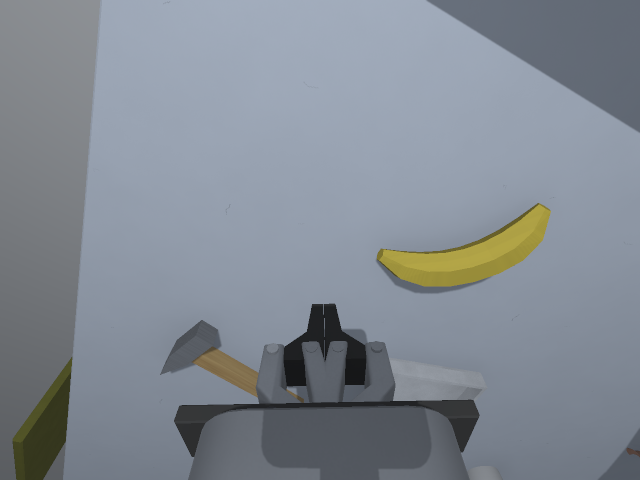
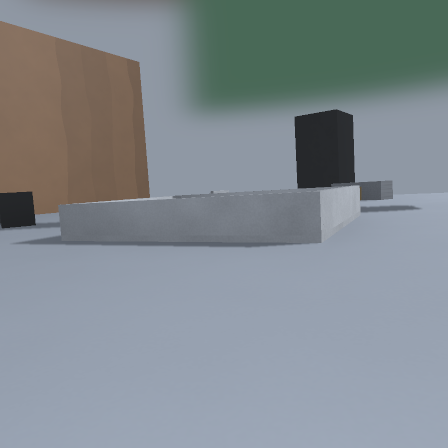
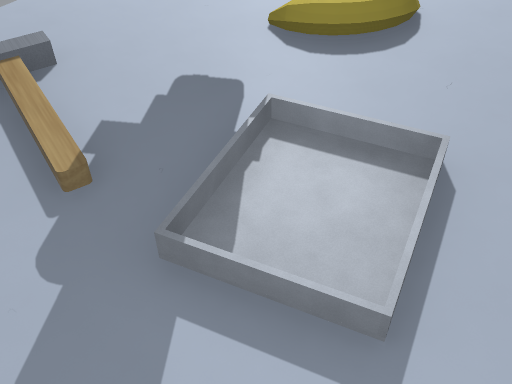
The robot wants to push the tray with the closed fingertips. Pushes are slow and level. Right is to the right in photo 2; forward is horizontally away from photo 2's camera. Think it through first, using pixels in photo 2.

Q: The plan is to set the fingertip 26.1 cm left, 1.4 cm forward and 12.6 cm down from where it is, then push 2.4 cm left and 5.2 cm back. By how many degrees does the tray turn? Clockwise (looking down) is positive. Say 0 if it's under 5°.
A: Center of mass: (224, 217)
Path: (284, 206) to (259, 212)
Looking along the push, its line passes 1.3 cm left of the center of mass.
Pushing on the left turns it clockwise.
Answer: 7
